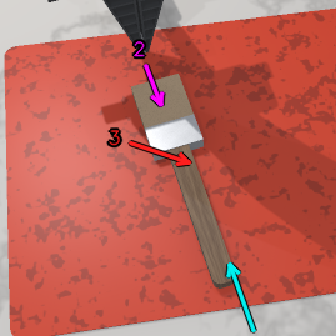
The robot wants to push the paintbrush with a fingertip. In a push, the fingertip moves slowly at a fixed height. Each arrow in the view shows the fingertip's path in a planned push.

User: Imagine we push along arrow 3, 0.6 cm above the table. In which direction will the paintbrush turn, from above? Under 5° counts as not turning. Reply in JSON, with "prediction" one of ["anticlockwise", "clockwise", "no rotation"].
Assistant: {"prediction": "no rotation"}
